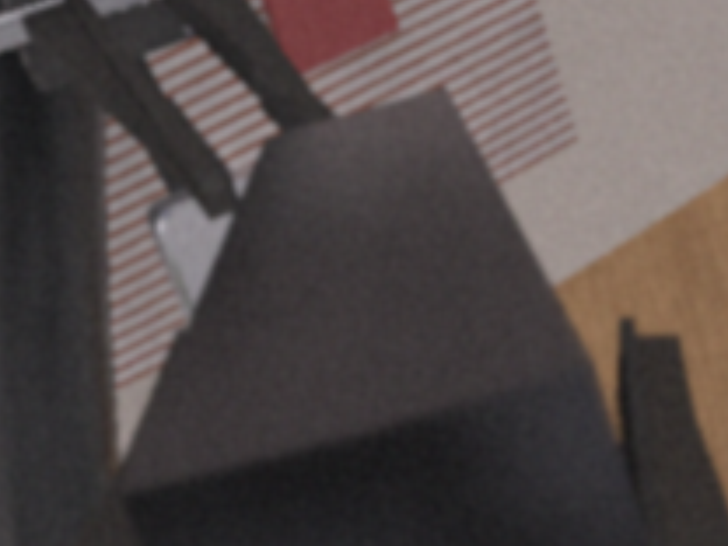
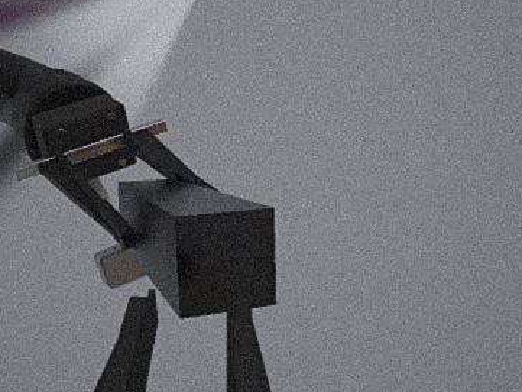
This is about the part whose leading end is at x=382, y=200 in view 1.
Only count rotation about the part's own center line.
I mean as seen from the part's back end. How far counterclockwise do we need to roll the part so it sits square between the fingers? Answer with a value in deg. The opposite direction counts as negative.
-16
